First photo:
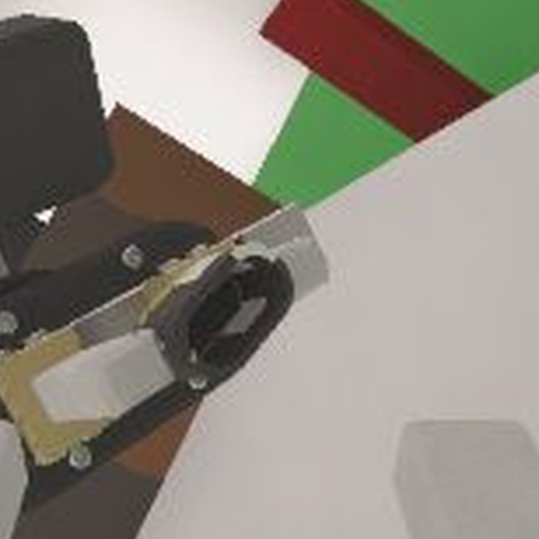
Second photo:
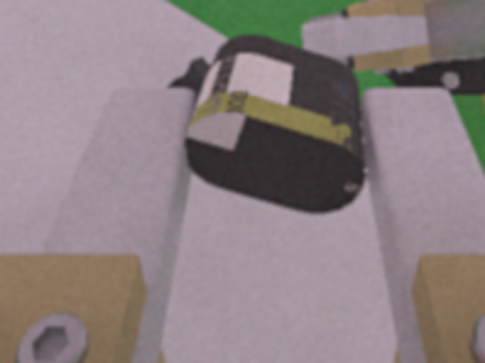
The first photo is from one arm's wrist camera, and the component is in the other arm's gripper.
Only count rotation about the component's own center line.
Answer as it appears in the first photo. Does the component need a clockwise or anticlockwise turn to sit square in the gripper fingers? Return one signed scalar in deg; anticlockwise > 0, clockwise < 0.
-18
